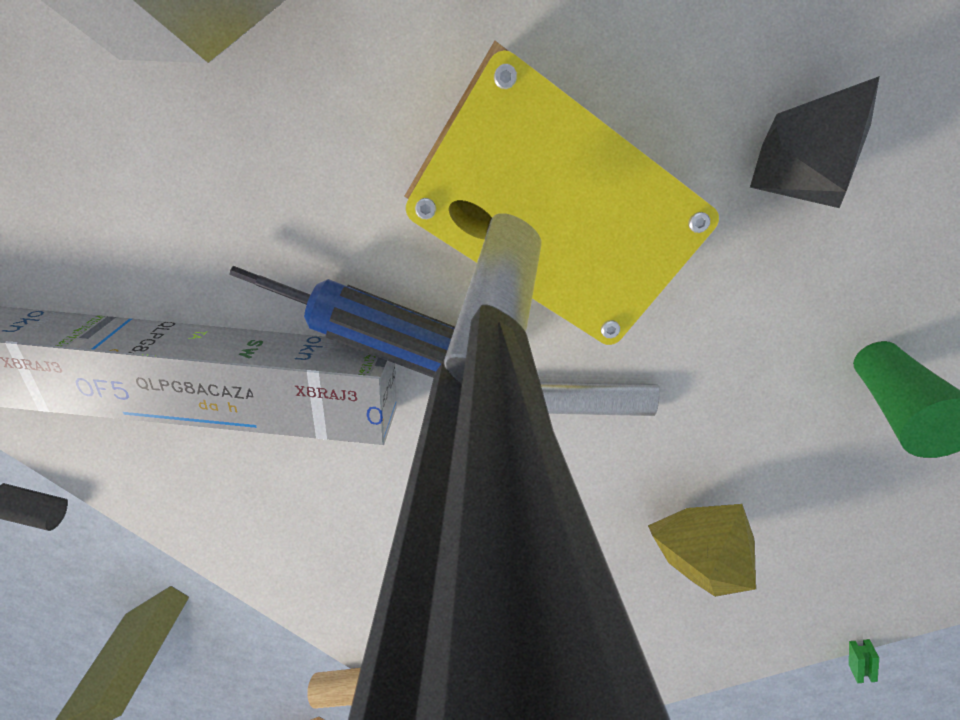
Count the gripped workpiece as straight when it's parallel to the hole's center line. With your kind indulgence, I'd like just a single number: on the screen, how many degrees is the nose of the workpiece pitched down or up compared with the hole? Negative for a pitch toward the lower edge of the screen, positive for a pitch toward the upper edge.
+15°
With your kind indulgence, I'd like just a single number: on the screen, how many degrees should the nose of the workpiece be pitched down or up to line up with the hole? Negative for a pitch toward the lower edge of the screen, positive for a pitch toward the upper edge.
-15°
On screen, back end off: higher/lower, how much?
Lower, 15°
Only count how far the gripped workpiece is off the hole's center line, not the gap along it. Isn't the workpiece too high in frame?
No
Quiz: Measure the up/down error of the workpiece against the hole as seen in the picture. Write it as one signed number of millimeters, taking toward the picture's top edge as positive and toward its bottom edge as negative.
-1.0 mm
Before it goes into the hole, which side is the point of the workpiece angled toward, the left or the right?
It's angled toward the right.
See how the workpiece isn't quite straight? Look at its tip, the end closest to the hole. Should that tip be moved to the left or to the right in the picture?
Left
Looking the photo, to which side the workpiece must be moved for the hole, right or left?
Left
